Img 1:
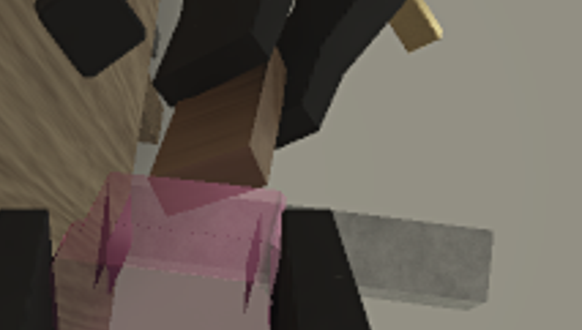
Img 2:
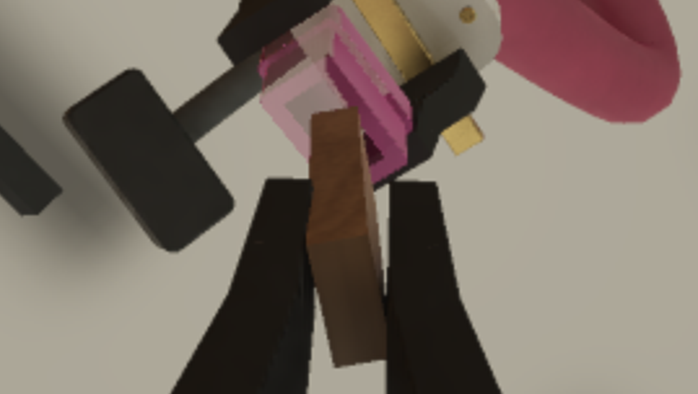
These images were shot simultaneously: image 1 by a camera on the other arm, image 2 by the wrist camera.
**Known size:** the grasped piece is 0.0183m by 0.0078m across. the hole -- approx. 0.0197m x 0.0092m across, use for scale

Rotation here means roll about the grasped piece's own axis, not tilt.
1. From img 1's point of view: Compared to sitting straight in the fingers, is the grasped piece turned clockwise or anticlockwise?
Clockwise
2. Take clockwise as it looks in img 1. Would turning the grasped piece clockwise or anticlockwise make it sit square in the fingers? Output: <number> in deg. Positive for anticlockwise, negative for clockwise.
11
